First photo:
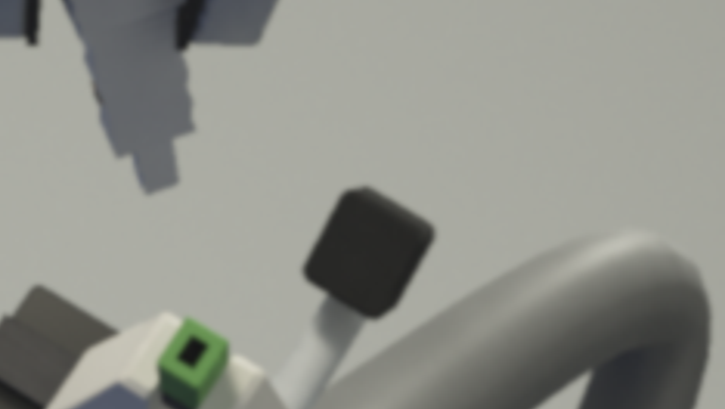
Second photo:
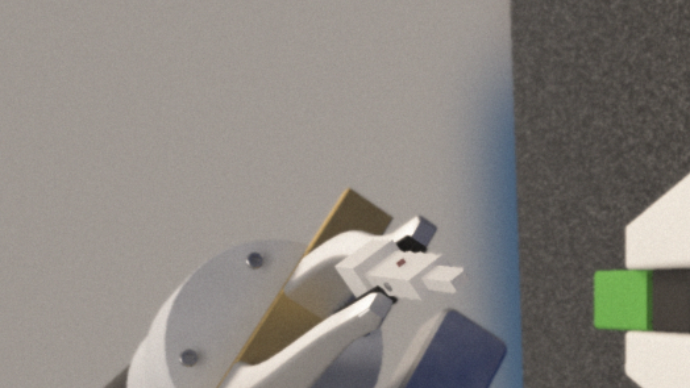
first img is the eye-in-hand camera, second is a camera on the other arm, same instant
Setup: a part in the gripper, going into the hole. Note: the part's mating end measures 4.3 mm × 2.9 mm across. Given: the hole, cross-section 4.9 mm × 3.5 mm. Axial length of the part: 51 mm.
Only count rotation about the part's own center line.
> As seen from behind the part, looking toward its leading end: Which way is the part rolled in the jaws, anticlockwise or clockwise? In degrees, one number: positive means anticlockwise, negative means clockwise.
18
